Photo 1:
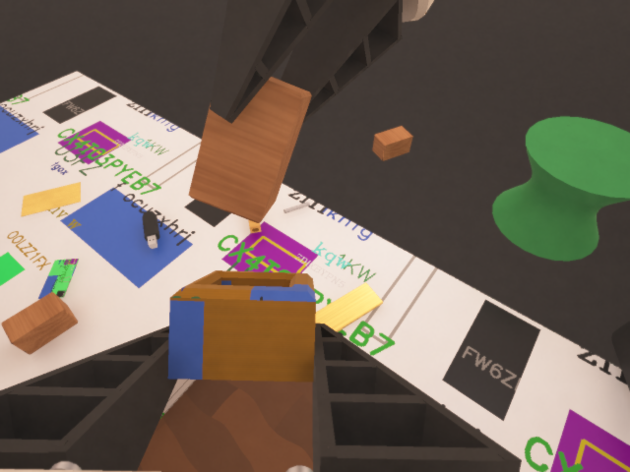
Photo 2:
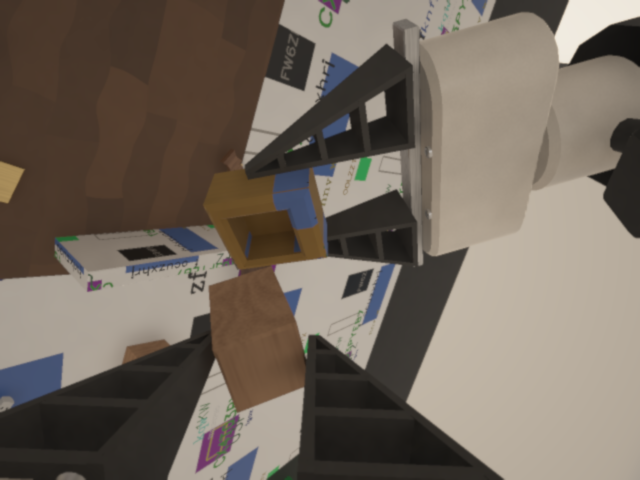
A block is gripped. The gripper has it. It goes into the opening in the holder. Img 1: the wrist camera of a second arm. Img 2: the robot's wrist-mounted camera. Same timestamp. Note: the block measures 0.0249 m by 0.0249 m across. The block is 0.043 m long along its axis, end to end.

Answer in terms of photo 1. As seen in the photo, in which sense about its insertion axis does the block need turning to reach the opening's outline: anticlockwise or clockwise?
anticlockwise
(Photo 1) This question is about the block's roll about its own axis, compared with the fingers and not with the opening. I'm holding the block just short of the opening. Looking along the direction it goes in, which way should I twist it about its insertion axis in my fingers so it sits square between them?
Clockwise
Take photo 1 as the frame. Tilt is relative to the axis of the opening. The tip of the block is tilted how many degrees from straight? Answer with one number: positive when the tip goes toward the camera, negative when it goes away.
-25°
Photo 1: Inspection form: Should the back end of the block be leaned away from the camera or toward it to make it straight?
The back end should be leaned 25° away from the camera.
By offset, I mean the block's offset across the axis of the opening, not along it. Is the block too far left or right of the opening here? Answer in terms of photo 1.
left
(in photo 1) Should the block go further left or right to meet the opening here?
right
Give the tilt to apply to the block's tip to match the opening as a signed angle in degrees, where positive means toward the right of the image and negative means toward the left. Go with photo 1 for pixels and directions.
+14°
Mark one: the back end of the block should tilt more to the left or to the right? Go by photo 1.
left
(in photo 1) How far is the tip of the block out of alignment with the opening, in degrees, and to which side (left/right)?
14 degrees, left
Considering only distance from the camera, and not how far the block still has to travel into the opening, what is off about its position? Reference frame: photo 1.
It is too far from the camera
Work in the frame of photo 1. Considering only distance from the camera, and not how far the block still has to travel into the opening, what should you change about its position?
Move it closer to the camera
